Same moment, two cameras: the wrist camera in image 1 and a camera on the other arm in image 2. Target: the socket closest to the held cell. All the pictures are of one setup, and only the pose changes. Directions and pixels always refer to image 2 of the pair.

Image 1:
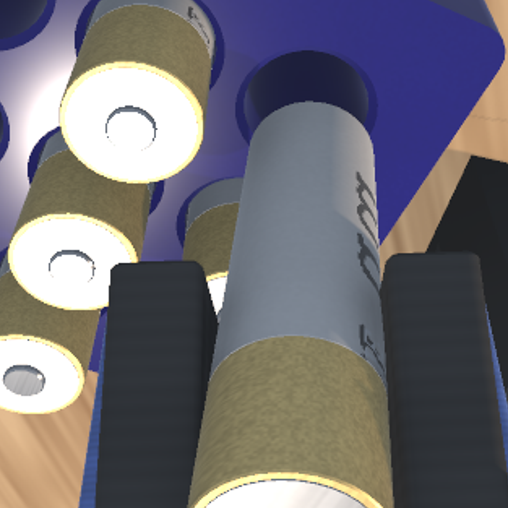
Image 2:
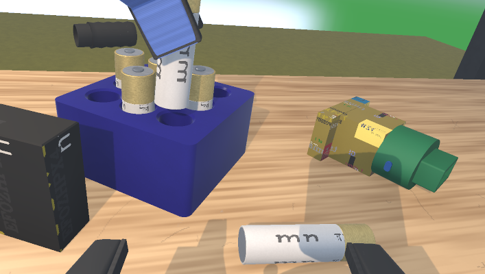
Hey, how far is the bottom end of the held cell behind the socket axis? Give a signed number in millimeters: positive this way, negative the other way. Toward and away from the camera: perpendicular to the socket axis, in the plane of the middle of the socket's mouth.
-0.1
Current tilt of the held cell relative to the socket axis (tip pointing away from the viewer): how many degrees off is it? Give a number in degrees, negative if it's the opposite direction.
-4
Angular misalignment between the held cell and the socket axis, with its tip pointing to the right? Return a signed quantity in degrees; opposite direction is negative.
-3
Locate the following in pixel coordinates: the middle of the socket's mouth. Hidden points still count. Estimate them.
(175, 117)

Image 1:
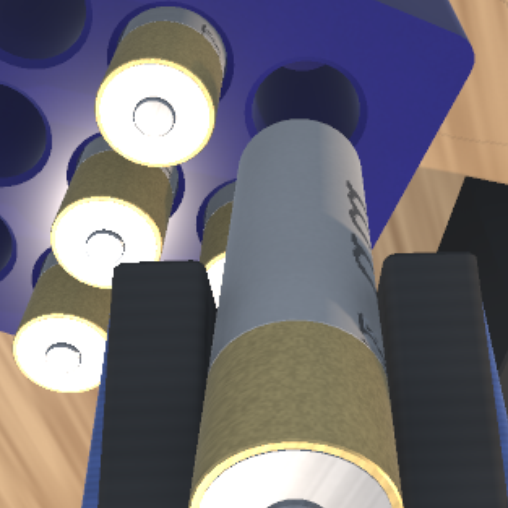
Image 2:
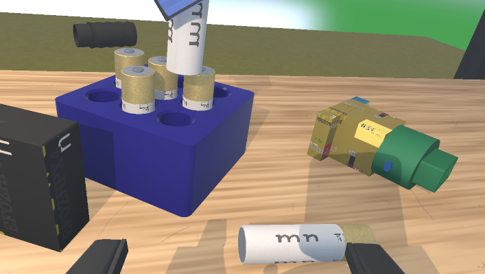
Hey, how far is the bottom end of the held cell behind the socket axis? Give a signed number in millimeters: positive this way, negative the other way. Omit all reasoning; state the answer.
+1.1
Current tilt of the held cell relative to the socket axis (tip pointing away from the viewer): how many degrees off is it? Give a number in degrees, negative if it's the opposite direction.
-1
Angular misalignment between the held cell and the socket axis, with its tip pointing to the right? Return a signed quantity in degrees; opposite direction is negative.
-2
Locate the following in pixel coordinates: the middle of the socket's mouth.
(175, 117)

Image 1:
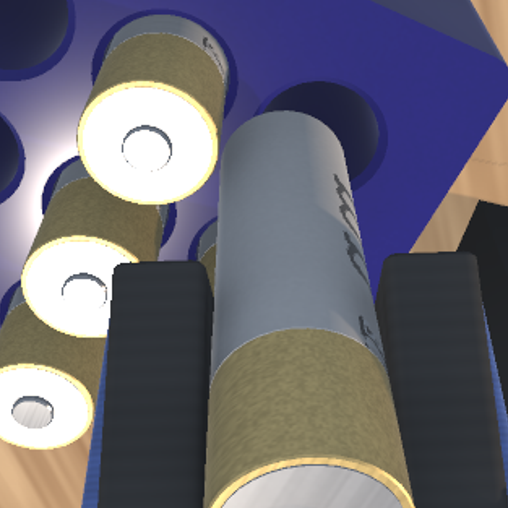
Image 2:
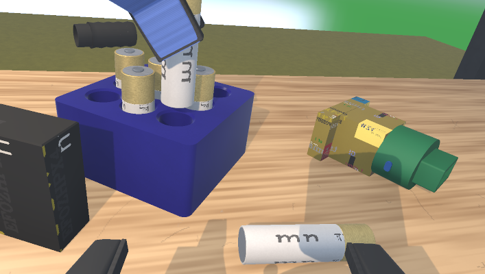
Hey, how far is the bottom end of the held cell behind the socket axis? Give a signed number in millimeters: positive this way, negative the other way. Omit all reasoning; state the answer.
+5.5
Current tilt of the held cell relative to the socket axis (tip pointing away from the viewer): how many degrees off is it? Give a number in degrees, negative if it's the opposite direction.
+2
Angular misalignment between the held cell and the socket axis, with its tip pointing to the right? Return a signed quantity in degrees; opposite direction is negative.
0
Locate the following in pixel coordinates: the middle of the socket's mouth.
(175, 117)

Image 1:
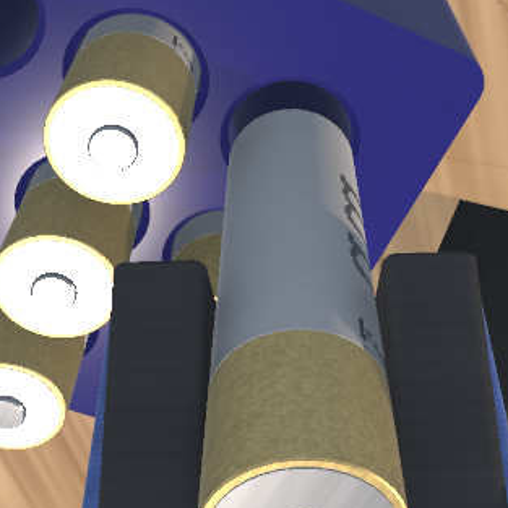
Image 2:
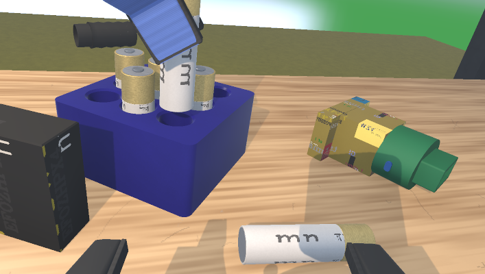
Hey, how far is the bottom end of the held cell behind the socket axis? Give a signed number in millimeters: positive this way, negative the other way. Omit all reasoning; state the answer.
0.0
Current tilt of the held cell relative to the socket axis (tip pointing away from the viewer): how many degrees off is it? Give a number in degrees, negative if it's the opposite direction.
0
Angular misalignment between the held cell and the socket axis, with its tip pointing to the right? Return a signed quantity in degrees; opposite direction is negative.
0
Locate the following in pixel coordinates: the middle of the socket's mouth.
(175, 117)

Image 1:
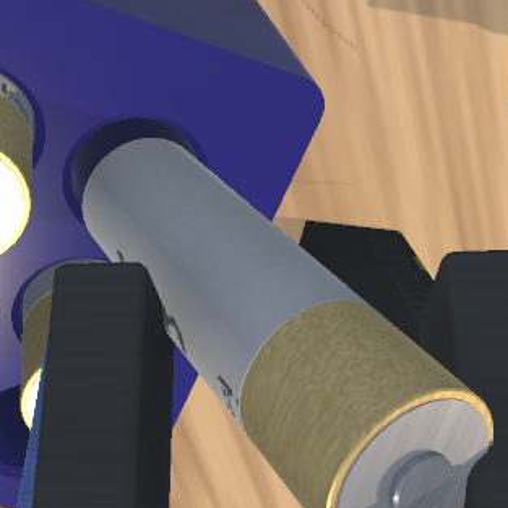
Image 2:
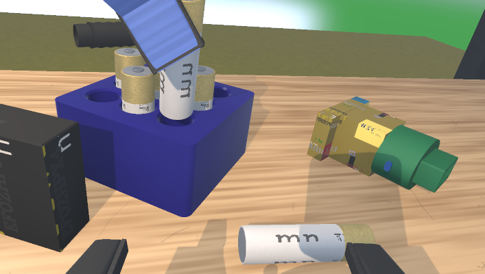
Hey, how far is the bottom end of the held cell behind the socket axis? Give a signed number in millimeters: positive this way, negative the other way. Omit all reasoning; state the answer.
-0.4
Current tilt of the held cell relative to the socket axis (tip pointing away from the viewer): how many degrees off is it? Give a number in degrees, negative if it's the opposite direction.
+16
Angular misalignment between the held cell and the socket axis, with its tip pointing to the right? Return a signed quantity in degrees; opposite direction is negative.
-1
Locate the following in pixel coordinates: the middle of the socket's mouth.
(175, 117)
